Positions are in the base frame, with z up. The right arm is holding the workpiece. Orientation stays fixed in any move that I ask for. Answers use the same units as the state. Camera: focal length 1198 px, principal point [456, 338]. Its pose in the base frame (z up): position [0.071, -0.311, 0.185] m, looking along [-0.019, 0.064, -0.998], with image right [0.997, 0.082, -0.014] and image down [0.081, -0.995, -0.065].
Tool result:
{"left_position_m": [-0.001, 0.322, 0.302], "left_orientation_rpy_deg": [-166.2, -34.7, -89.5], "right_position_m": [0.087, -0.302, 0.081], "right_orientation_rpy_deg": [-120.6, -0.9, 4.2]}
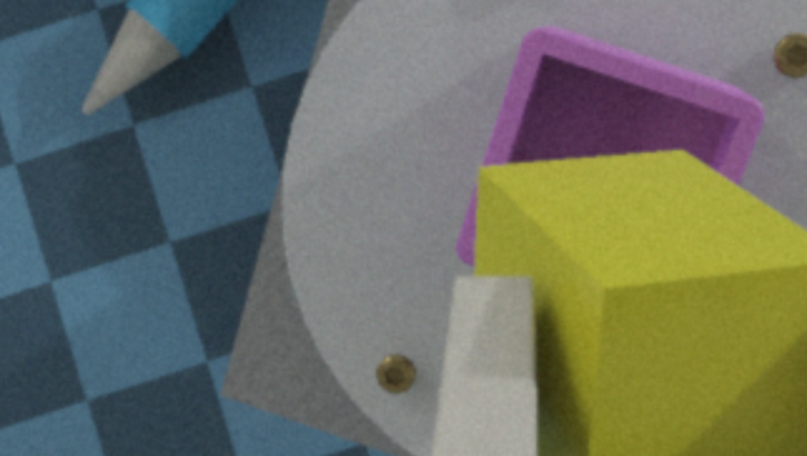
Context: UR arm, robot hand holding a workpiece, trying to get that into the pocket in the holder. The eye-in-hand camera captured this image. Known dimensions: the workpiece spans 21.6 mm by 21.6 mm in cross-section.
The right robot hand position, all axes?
[0.087, -0.302, 0.081]
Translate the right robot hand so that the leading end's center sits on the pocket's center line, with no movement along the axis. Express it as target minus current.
[0.002, 0.006, 0.002]
